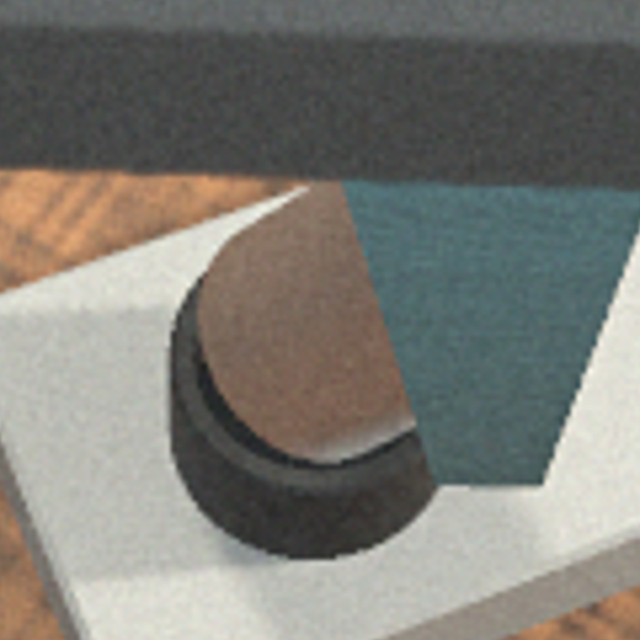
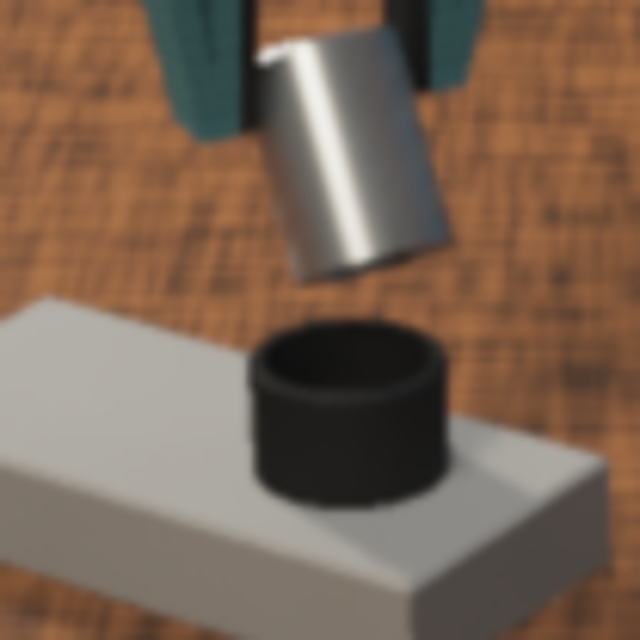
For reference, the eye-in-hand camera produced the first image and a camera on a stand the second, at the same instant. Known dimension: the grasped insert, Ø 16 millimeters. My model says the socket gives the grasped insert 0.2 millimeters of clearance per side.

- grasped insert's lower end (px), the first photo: [306, 338]
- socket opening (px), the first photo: [318, 355]
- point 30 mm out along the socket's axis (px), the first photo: [338, 140]
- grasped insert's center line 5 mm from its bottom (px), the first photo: [351, 313]
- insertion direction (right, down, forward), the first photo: [-0.10, 0.46, 0.88]
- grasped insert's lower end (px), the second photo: [376, 264]
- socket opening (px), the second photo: [347, 356]
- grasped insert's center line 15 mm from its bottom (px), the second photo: [334, 114]
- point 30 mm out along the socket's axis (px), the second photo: [334, 64]
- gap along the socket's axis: 9.3 mm
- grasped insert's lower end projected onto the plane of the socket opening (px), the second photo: [380, 352]
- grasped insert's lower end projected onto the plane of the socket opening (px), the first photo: [301, 398]

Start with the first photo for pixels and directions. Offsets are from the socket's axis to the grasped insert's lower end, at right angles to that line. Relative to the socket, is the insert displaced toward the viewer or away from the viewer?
Toward the viewer

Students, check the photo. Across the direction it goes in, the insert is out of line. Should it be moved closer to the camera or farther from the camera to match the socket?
Farther

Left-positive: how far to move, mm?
-0.9 mm

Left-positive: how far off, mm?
0.9 mm

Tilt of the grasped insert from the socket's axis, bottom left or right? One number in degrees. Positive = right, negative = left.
-32
